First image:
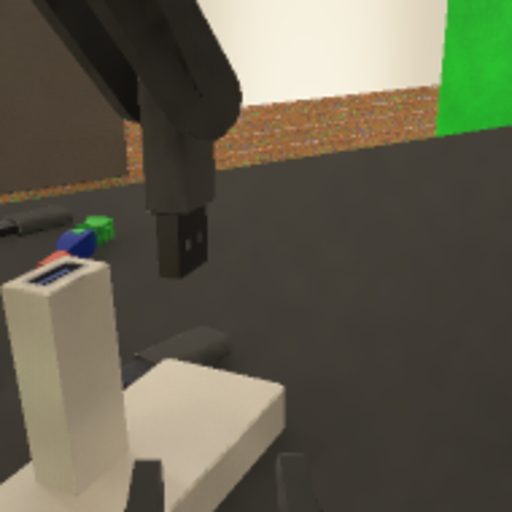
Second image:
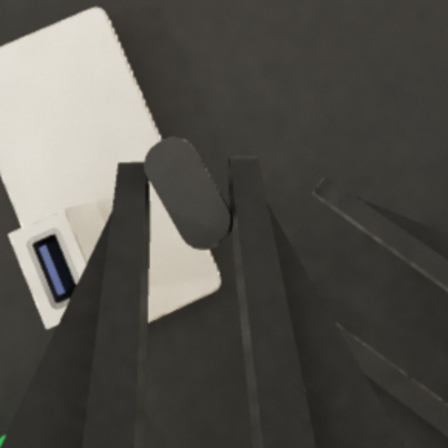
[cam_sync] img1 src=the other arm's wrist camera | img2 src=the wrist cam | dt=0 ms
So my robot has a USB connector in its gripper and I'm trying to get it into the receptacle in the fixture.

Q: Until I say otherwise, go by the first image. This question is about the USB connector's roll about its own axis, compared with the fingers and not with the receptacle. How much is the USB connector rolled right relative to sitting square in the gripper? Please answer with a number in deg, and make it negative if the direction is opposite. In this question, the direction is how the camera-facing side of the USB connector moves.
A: 28
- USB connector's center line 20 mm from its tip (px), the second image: (191,194)
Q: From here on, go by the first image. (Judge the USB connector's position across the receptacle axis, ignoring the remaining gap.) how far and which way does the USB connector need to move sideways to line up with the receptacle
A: 24.2 mm left
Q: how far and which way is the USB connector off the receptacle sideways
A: 24.2 mm right
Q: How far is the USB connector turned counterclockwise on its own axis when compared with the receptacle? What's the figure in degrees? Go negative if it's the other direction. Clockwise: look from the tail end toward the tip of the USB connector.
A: 6
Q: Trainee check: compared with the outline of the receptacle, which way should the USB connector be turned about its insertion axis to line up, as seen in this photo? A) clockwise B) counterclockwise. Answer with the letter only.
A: A
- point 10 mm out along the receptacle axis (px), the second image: (46,274)
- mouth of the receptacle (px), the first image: (56,273)
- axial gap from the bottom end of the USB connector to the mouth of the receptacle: 5.0 mm
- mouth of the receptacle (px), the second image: (55,268)
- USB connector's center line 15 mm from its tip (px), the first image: (181,187)
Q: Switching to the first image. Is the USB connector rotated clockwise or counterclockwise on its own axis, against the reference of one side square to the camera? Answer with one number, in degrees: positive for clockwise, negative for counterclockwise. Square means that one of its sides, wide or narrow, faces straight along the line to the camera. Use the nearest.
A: 26
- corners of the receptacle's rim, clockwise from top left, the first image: (26,281), (66,262), (85,265), (45,285)
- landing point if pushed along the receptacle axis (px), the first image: (185,294)
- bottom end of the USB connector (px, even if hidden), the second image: (194,196)
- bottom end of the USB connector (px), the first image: (184,269)
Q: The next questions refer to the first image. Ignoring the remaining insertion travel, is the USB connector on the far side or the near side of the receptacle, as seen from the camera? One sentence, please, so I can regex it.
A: It is on the near side.
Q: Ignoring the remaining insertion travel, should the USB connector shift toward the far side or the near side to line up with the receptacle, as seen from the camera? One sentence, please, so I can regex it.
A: It should shift toward the far side.
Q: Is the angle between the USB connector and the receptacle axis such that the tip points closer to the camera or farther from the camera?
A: closer
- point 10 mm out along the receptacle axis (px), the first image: (49,225)
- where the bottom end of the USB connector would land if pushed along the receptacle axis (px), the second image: (195,195)
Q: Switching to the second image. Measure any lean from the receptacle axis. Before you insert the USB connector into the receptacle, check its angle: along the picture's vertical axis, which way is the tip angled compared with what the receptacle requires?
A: Down
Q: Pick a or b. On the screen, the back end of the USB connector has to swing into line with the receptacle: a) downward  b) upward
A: a
